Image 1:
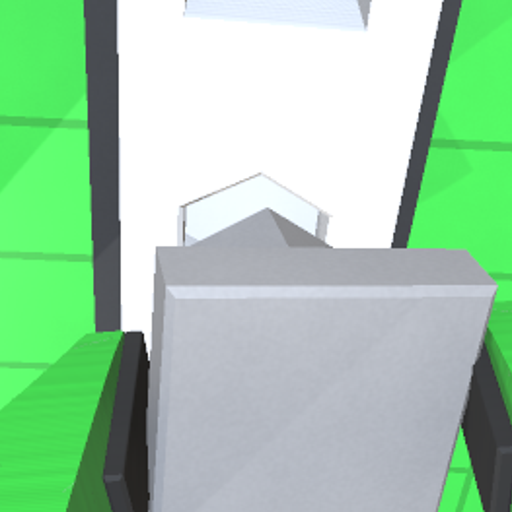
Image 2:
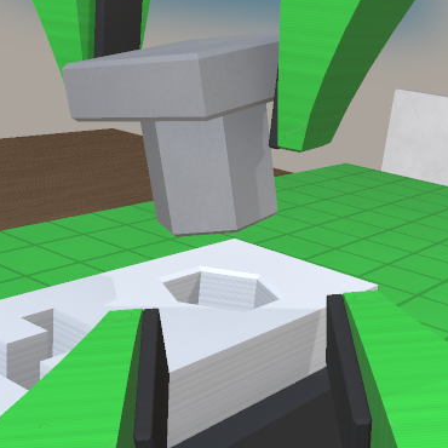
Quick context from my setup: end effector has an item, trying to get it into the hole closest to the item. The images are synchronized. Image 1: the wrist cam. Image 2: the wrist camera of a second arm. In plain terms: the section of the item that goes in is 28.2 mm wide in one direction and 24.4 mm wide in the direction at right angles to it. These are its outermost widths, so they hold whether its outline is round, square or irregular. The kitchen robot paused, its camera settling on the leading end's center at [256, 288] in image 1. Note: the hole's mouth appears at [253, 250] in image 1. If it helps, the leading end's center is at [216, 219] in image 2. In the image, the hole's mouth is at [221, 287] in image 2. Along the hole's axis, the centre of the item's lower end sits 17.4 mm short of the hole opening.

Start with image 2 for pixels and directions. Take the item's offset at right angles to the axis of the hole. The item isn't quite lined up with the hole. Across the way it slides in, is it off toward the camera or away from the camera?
toward

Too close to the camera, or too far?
Too close.

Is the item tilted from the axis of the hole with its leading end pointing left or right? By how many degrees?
right, 13 degrees

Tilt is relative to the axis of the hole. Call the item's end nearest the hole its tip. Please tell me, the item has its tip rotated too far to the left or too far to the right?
Too far to the right.

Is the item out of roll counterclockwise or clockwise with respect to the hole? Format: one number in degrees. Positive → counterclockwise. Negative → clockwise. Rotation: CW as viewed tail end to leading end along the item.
-2
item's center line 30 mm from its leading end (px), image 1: [302, 395]
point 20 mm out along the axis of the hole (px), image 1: [255, 320]
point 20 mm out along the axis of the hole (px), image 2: [229, 206]
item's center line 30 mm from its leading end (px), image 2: [197, 83]
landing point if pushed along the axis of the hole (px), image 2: [209, 291]
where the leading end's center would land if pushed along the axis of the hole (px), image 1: [255, 229]
